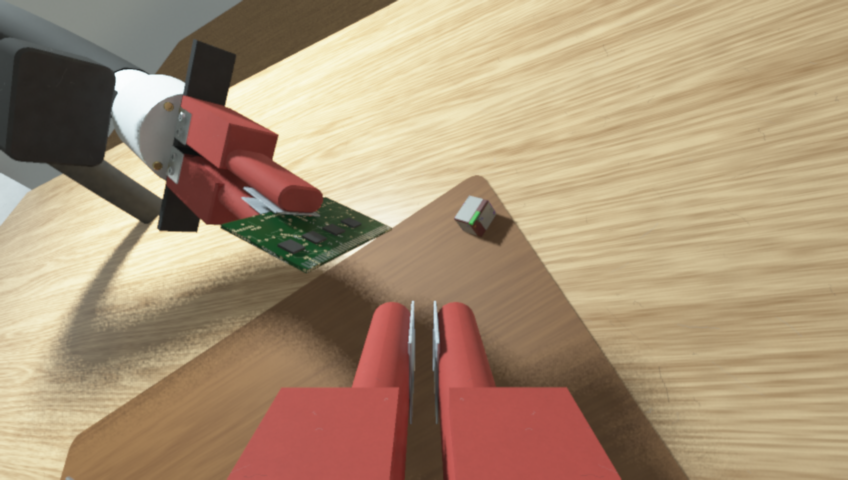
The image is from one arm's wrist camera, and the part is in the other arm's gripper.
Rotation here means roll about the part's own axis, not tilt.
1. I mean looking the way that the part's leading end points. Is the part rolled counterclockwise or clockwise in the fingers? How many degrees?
clockwise, 7°
